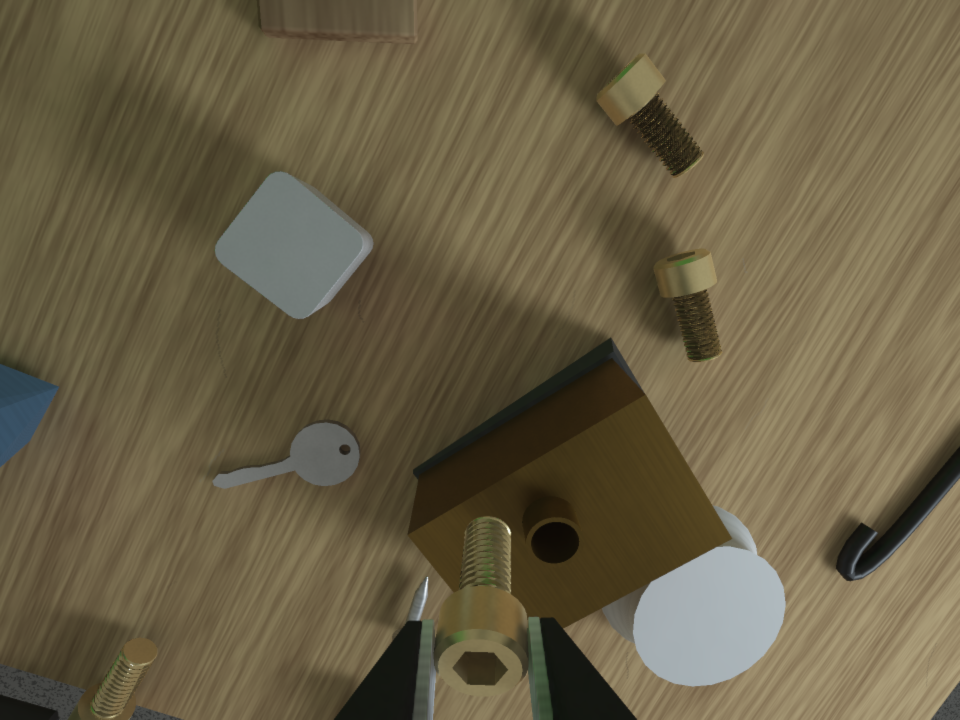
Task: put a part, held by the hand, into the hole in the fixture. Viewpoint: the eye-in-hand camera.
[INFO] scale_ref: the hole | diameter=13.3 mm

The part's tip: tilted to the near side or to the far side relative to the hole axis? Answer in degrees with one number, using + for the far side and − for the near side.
-7
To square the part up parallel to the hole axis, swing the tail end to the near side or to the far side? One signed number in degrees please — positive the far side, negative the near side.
-7
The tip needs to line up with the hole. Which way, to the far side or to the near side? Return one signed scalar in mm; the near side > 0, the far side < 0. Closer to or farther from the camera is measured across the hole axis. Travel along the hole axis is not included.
-11
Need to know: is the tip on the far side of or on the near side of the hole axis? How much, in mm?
11 mm to the near side
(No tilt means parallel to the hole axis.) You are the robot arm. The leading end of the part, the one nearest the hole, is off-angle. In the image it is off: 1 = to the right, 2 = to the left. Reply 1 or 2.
1
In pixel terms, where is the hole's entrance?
(555, 542)
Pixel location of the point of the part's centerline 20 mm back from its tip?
(484, 597)
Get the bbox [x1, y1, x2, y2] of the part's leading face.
[465, 515, 510, 550]
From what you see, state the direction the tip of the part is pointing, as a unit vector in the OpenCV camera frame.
[0.06, -0.40, 0.91]
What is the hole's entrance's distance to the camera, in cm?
15.4 cm
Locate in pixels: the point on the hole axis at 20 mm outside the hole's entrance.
(567, 594)
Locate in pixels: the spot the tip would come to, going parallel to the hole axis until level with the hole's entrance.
(487, 515)
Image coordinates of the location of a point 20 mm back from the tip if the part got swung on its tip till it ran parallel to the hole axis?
(490, 587)
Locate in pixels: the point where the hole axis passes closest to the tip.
(559, 561)
